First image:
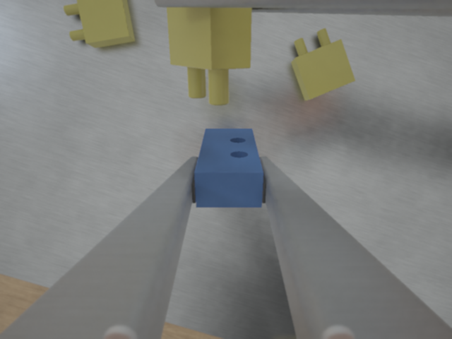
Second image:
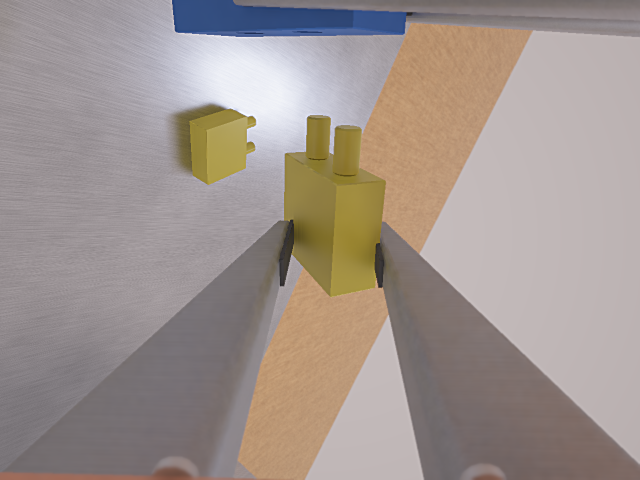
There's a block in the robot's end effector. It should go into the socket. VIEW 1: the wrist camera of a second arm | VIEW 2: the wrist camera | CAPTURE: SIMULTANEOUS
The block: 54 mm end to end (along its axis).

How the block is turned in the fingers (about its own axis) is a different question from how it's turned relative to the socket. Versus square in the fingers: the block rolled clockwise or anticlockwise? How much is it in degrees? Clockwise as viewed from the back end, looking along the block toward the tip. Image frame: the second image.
clockwise, 27°
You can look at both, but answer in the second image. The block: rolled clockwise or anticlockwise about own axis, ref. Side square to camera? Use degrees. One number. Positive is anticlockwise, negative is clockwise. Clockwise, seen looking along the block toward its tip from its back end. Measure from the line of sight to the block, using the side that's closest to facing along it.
-27
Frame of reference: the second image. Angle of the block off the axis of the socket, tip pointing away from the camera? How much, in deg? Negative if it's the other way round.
-1
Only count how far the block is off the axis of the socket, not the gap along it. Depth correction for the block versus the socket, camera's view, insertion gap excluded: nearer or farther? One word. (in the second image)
nearer
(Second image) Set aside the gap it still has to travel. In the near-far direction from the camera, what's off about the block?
It's too far from the camera.
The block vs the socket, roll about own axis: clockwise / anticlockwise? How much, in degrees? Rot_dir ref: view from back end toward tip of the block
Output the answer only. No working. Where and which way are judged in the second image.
anticlockwise, 30°
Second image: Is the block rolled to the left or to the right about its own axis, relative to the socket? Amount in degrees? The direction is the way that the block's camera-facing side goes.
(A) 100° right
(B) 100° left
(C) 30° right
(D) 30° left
D
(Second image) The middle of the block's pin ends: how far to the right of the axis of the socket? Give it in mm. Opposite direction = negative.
18
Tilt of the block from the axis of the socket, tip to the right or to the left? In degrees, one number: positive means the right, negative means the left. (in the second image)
1
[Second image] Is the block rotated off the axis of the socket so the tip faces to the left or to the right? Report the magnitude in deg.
right, 1°
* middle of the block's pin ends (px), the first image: (207, 100)
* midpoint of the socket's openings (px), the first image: (238, 146)
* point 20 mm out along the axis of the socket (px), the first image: (238, 109)
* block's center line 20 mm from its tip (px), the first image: (206, 54)
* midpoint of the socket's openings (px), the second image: (277, 32)
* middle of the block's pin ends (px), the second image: (332, 121)
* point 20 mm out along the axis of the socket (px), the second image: (278, 102)
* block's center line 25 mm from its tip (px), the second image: (329, 192)
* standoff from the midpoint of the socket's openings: 26 mm
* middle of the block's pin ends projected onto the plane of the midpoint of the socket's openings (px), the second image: (335, 34)
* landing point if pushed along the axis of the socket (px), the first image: (208, 154)
